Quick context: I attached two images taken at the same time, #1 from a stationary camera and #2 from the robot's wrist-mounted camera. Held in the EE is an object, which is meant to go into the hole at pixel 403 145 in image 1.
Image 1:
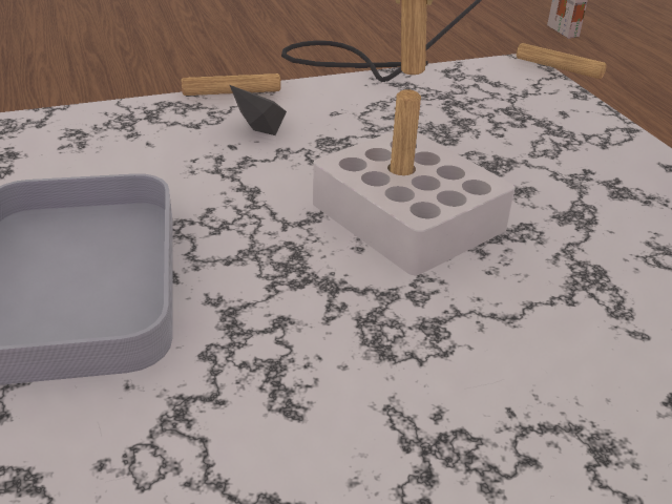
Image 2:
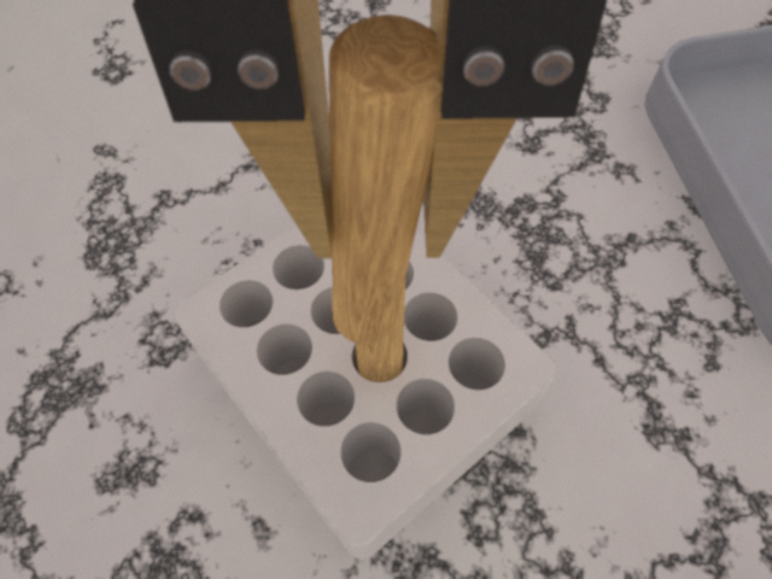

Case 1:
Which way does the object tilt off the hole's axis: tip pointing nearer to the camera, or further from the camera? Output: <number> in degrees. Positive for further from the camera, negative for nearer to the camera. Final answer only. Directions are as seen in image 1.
-3.9

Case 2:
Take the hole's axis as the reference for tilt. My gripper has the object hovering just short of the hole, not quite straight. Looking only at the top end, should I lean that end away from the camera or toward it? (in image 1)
Toward the camera.

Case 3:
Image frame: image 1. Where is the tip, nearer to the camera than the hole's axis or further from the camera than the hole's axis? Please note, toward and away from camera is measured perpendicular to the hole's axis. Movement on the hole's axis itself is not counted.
nearer

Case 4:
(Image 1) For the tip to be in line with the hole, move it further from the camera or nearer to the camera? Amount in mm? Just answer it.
17 mm further
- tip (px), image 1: (413, 71)
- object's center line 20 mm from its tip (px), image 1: (413, 40)
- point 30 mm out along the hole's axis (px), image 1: (407, 106)
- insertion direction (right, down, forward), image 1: [-0.03, 0.81, 0.59]
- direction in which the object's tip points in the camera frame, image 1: [0.04, 0.85, 0.53]
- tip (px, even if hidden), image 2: (364, 316)
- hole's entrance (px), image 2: (370, 451)
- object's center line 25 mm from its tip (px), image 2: (369, 271)
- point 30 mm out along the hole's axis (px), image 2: (367, 423)
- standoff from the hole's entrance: 63 mm
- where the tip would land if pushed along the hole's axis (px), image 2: (371, 400)
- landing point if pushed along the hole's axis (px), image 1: (404, 157)

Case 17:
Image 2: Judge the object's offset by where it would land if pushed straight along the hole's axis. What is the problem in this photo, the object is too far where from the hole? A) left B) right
B

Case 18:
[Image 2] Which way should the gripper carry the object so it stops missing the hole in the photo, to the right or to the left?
It should carry it to the left.

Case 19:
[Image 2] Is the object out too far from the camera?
Yes

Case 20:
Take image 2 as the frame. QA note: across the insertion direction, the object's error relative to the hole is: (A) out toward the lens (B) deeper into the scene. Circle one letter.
B
